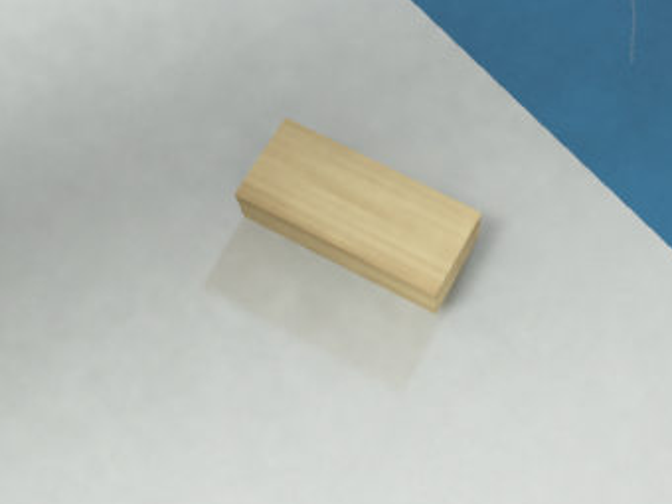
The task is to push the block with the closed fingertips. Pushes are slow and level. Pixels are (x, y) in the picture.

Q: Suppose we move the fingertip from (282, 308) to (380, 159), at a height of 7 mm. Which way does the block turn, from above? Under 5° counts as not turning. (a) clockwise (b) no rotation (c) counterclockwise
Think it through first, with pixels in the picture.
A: In the picture, it goes mostly up.
The center of mass is at (359, 214).
The push's line passes left of the center of mass.
Pushing up, left of the center of mass, turns it clockwise.
Answer: a
